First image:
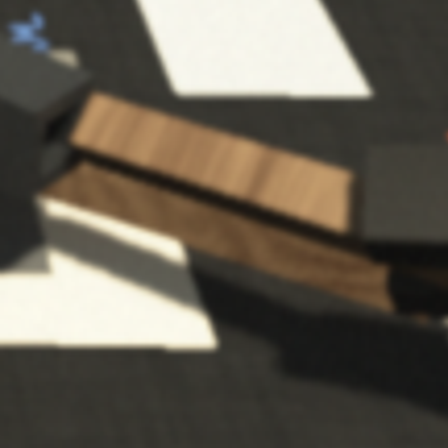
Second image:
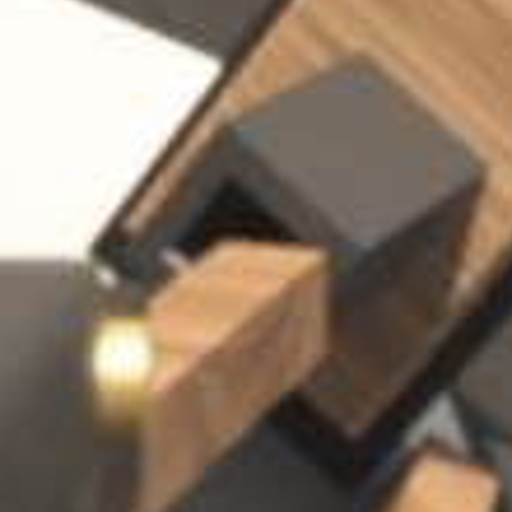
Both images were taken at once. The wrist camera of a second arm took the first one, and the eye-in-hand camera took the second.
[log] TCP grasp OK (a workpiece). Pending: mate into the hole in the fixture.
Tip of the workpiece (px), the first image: (90, 129)
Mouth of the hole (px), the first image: (61, 138)
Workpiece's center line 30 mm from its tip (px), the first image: (299, 197)
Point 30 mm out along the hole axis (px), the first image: (260, 230)
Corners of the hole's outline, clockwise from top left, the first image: (47, 124), (80, 102), (75, 152), (42, 175)
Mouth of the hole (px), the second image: (238, 253)
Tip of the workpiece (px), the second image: (274, 298)
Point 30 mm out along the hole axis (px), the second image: (40, 375)
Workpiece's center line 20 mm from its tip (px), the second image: (180, 378)
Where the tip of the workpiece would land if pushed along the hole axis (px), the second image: (284, 292)
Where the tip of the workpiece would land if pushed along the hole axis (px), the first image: (79, 124)
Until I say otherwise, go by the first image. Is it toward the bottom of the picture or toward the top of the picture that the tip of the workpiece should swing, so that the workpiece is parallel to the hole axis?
Up
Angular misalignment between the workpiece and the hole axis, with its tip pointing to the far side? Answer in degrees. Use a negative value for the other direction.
-1
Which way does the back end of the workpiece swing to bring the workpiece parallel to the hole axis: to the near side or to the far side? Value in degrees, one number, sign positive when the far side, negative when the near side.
-1
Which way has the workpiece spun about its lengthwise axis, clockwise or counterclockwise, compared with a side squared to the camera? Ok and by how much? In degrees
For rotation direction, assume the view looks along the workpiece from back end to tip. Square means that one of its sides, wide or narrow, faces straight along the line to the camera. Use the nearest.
Hard to tell from this view: somewhere between 32° clockwise and 4° counterclockwise. A closer look or another angle would help.
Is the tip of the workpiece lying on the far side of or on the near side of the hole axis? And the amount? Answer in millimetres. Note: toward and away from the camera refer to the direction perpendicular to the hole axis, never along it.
Far side, 3.4 mm
